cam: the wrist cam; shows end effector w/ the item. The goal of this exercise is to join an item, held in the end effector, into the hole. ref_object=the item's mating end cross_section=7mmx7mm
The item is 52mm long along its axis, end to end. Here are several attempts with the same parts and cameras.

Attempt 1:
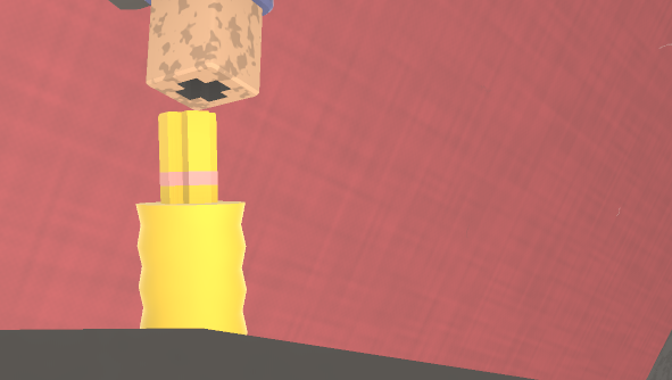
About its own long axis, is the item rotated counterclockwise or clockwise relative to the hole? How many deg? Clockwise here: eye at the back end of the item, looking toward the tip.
Counterclockwise, 27°

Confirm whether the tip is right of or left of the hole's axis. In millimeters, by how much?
Left, 2.0 mm

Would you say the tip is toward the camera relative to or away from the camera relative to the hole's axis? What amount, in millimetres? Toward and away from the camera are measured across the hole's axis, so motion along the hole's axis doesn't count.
Toward, 3.6 mm

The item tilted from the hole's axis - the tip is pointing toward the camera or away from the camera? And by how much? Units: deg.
Toward, 16°

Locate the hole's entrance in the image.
(202,90)

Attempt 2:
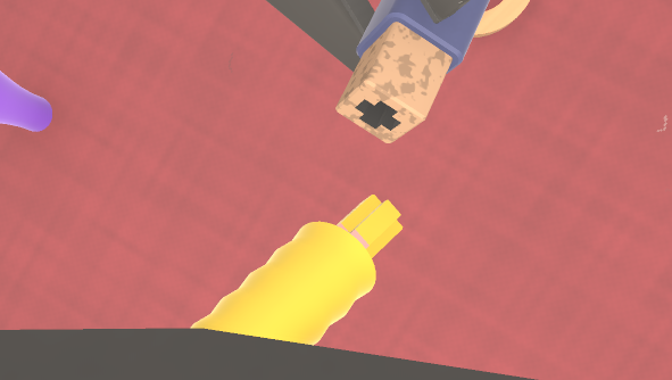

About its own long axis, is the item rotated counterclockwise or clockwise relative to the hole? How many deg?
Counterclockwise, 2°

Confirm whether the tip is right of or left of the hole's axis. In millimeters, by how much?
Right, 7.4 mm

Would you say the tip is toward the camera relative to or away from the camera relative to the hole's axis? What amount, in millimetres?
Toward, 1.0 mm

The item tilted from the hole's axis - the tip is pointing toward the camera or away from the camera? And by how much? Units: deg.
Away, 7°

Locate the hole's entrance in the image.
(377,115)

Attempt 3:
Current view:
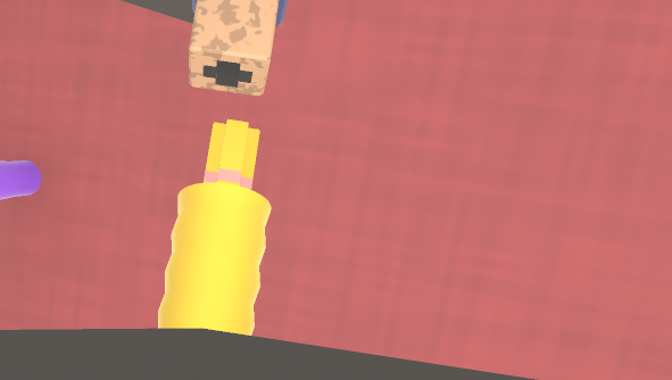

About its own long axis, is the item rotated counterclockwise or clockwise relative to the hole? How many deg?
Clockwise, 2°

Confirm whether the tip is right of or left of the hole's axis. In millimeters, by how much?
Right, 2.5 mm

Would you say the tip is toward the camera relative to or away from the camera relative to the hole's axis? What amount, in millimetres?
Away, 2.4 mm

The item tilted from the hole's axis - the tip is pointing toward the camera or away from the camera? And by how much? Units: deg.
0°

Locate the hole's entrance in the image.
(227,74)
